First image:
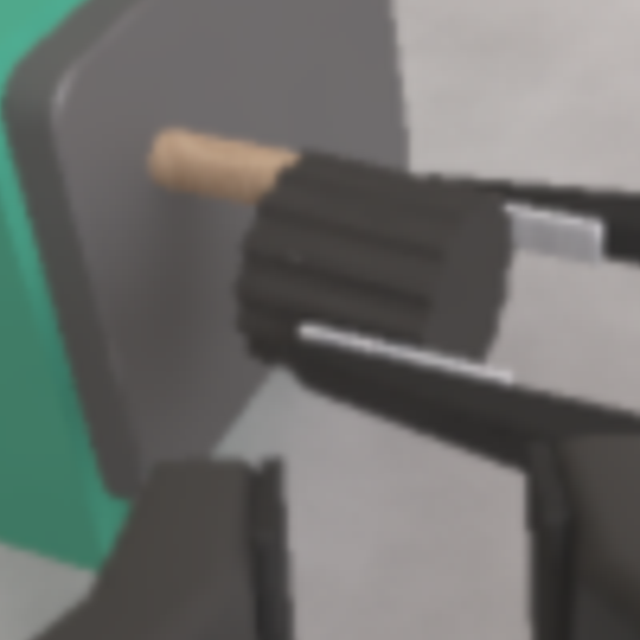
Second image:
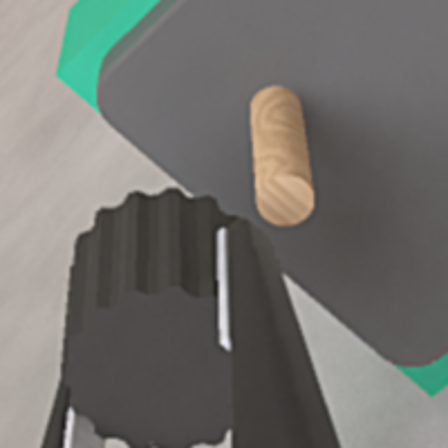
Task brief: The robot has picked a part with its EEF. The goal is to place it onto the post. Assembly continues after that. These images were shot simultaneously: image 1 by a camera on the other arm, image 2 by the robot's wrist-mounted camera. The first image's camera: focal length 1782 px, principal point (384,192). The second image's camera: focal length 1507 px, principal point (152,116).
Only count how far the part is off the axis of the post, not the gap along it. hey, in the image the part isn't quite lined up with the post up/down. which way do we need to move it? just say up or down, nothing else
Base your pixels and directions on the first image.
up
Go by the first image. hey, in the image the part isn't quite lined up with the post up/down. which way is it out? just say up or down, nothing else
down
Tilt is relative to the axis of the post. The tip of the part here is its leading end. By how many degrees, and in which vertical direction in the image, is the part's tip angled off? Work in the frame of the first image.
2° up
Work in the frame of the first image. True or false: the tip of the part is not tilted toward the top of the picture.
False
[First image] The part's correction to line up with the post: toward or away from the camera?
Away
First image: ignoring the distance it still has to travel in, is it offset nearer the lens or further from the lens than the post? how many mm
nearer the lens, 16.5 mm
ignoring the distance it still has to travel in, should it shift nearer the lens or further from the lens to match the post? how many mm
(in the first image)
further from the lens, 16.5 mm
